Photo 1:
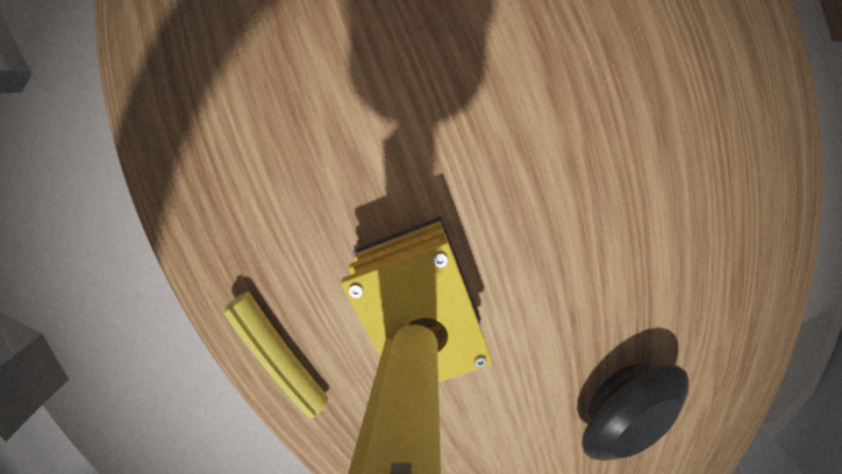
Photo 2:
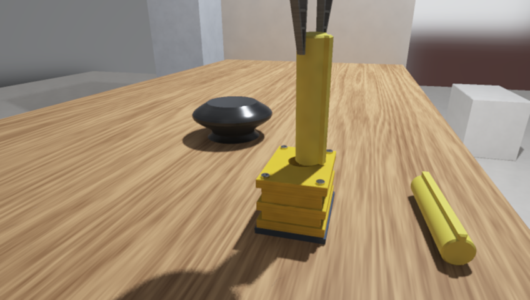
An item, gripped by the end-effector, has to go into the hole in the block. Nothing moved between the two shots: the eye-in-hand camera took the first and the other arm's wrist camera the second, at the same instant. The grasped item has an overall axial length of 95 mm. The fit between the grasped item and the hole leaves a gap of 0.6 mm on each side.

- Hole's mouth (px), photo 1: (424, 337)
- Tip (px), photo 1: (415, 343)
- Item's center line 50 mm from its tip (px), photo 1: (408, 413)
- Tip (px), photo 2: (308, 160)
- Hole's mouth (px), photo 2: (301, 161)
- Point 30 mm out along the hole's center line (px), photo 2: (303, 124)
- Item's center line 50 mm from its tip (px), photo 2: (310, 99)
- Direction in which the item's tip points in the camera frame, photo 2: [0.02, 0.88, 0.48]
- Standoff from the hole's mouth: 1.2 mm
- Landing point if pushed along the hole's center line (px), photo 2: (308, 161)
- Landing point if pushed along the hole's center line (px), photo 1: (415, 341)
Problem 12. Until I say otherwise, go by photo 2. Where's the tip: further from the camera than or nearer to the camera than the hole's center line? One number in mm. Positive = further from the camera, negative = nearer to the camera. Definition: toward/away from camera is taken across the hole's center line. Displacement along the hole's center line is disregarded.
-0.3
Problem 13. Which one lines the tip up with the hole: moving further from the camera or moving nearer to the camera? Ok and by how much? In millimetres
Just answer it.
Further, 0.3 mm
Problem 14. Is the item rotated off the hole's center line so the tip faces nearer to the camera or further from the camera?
Further
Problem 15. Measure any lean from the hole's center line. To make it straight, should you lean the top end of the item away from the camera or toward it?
away
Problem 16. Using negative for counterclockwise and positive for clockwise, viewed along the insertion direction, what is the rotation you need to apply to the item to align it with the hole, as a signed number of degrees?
-21.0°
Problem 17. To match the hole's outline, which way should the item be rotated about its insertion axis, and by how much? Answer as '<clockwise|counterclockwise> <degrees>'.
counterclockwise 21.0
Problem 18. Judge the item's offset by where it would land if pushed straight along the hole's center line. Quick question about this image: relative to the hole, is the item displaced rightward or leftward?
It's displaced rightward.
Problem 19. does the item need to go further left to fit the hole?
yes
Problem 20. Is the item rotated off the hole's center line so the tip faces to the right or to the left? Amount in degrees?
Right, 0.5°
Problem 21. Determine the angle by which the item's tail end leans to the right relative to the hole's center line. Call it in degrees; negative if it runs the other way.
-0.5
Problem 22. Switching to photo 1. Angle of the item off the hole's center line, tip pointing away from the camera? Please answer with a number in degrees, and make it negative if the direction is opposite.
6.1
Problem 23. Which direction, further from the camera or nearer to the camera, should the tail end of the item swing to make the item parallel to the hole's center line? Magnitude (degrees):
Further, 6.1°
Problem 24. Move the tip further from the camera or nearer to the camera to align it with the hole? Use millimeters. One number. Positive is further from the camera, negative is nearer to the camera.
-2.2
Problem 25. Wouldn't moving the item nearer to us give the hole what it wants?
Yes
